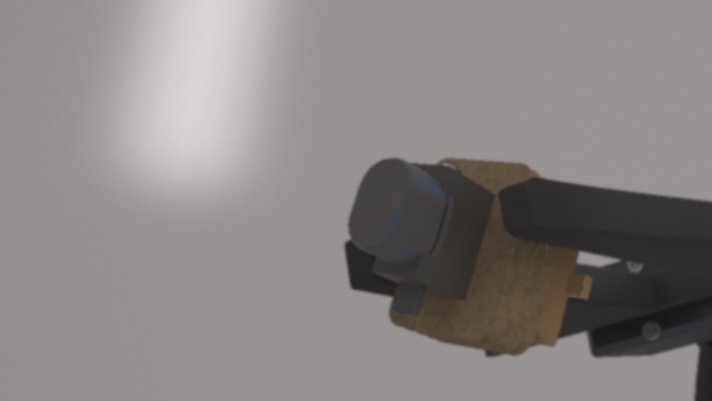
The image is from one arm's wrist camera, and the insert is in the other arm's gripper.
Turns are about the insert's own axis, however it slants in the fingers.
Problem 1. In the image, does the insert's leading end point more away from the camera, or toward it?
Toward
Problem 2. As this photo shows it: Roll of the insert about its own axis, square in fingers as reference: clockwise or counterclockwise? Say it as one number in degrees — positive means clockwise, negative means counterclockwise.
22
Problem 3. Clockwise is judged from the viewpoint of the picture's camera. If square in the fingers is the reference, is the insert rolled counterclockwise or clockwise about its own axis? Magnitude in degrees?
Clockwise, 22 deg
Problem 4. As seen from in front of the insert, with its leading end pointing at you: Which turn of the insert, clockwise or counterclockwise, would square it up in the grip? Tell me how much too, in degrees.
Counterclockwise, 22 deg
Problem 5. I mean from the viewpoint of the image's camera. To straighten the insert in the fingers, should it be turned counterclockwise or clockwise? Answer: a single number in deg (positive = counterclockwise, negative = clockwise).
22
